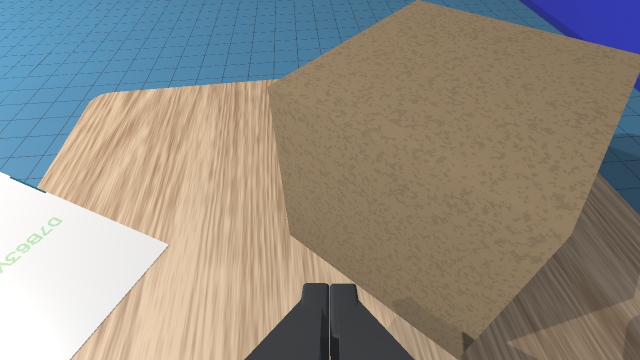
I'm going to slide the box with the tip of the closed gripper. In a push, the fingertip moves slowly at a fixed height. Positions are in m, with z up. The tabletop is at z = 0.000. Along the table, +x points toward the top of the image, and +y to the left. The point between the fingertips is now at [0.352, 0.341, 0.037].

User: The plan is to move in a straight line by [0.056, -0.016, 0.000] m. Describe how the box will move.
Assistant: It slides, and turns clockwise by about 20° (seen from above).
